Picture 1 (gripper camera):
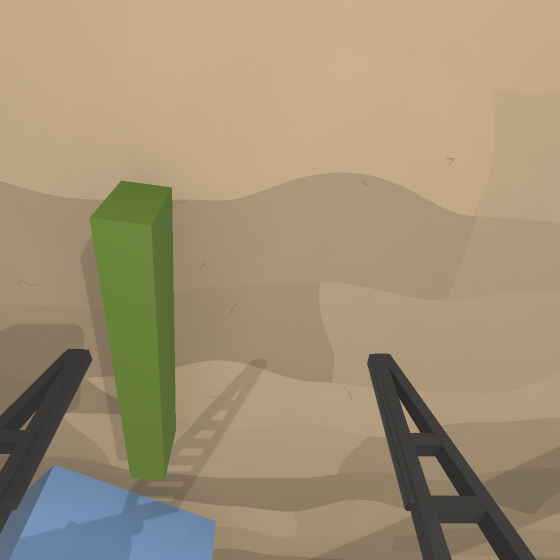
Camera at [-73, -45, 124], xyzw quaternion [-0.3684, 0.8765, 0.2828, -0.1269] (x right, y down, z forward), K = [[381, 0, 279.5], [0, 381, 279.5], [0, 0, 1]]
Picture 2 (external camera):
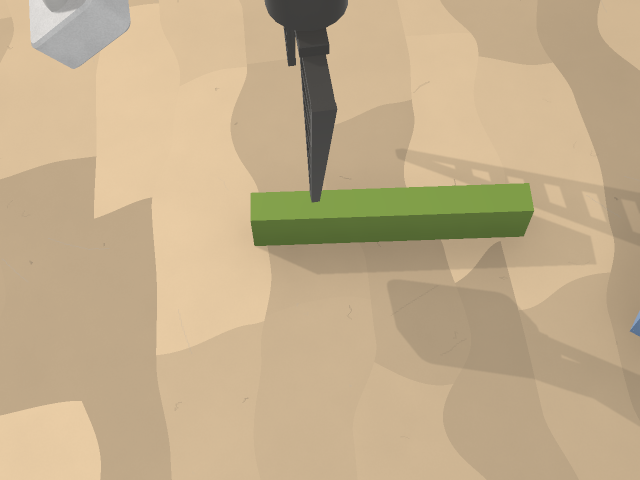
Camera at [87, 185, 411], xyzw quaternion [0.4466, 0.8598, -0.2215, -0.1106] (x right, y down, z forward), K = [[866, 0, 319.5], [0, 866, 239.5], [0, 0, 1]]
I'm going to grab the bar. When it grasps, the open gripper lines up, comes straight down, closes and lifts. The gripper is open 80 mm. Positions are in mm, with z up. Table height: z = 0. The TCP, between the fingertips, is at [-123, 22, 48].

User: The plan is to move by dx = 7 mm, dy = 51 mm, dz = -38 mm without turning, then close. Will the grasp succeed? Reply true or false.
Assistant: true
